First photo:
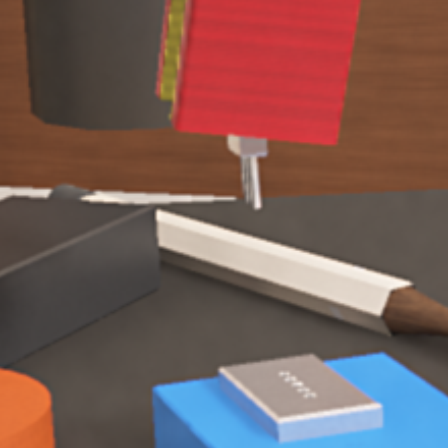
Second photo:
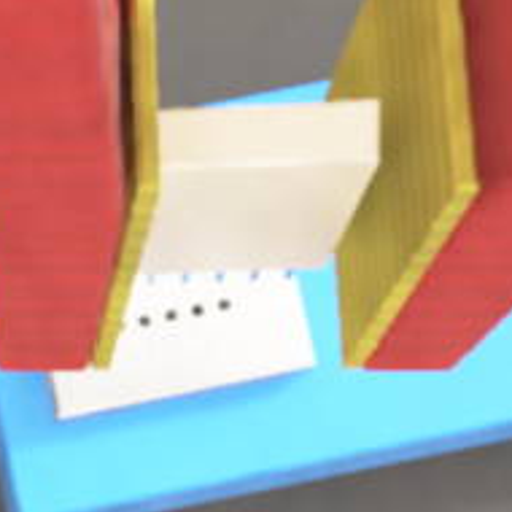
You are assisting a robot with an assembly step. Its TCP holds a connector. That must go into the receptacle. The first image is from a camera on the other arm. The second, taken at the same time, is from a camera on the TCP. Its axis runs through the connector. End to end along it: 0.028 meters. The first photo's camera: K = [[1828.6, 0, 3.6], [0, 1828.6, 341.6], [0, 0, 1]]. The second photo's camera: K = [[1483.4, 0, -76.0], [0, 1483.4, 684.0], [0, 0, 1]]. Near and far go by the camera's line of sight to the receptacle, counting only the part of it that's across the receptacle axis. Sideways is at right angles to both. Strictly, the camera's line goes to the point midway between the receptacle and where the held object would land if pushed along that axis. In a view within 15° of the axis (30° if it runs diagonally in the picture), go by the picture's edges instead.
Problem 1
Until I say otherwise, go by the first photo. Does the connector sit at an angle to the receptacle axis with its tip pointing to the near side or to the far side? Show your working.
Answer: Tip at [252, 203]
10 mm back along its center line: [245, 129]
If it were straight, that would be at [249, 130]
The difference has a component of 1.6 px to the far side
At about 1.41 px/mm, that's 1.6 / 1.41 = 1.1 mm
Its tail end leans asin(1.1 / 10) = 6° that way, so its tip points to the near side
=> Near side

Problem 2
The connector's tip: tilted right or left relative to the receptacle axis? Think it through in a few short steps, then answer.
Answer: Tip at [252, 203]
10 mm back along its center line: [245, 129]
If it were straight, that would be at [249, 130]
The difference has a component of 3.5 px left
At about 7.58 px/mm, that's 3.5 / 7.58 = 0.5 mm
Its tail end leans asin(0.5 / 10) = 3° that way, so its tip points right
=> Right

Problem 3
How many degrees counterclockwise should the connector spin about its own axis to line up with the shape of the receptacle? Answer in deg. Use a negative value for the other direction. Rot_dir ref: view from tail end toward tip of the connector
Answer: +12
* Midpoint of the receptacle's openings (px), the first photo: [297, 384]
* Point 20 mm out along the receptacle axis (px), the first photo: [291, 244]
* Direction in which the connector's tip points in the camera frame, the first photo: [0.11, 0.98, 0.17]
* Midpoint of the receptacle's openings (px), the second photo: [171, 315]
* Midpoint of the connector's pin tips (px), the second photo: [218, 276]
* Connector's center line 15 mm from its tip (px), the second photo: [236, 210]
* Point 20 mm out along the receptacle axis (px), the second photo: [212, 240]
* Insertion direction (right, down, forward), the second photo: [0.00, 0.05, 1.00]
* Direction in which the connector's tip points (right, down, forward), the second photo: [0.12, 0.02, 0.99]
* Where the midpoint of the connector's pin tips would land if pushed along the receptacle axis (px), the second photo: [163, 367]
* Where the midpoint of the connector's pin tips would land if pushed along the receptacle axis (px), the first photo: [260, 385]

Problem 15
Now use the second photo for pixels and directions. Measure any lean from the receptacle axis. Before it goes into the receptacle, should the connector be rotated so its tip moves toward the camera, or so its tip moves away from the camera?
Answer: It should be rotated so its tip moves toward the camera.
